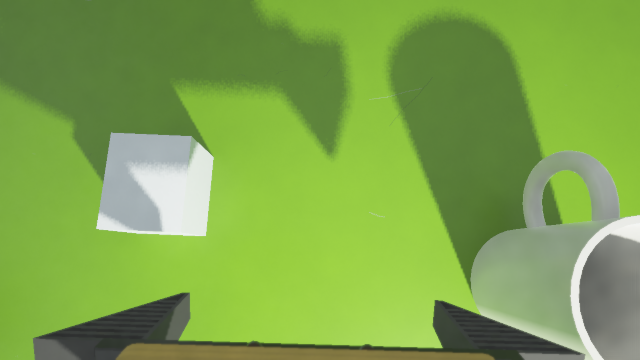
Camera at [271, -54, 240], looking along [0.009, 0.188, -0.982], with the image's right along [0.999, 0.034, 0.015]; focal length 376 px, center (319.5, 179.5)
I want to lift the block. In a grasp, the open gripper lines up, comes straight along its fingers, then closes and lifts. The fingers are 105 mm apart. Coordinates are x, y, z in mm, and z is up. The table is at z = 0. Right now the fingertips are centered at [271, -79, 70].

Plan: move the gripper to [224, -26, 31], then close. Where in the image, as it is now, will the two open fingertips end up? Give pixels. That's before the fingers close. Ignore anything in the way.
[136, 194] and [325, 200]

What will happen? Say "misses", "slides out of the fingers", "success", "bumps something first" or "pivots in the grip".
bumps something first

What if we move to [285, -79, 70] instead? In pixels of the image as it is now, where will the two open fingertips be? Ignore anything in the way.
[221, 306] and [464, 314]

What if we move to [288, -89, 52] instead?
[235, 323] and [456, 330]

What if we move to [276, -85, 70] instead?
[199, 320] and [445, 328]

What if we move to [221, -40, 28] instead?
[131, 219] and [318, 225]

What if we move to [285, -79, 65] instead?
[224, 305] and [459, 312]

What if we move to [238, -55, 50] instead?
[139, 248] and [352, 254]
